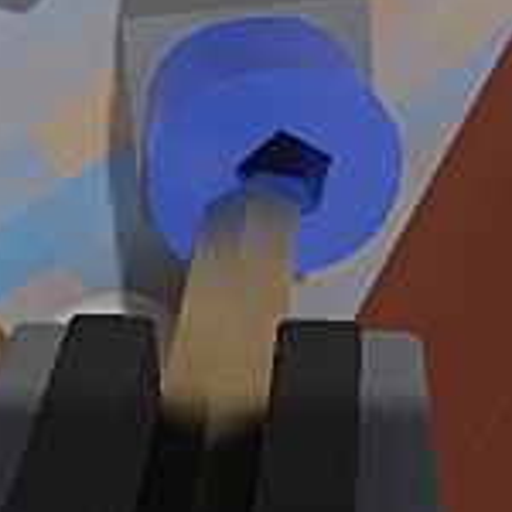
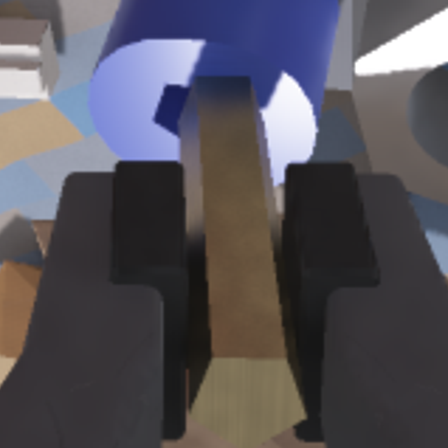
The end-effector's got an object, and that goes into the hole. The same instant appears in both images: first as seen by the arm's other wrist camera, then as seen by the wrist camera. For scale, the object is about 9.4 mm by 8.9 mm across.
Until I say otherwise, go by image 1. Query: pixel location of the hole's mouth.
[284, 177]

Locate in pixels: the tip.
[253, 218]

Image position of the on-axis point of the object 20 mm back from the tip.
[226, 377]

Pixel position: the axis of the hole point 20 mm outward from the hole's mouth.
[316, 270]

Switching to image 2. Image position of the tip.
[221, 109]

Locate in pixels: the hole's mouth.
[195, 115]

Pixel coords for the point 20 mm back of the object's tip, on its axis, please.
[230, 210]

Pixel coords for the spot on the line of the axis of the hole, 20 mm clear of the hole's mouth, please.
[155, 252]

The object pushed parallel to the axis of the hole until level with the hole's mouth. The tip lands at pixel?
[224, 98]

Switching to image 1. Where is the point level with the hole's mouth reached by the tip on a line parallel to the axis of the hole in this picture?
[251, 210]

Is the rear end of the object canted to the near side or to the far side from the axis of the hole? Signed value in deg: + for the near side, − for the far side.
-12

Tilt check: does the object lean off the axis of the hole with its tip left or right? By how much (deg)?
16 degrees right

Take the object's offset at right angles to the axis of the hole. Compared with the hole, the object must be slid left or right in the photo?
Right

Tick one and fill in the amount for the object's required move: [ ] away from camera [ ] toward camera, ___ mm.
Toward camera, 2.3 mm
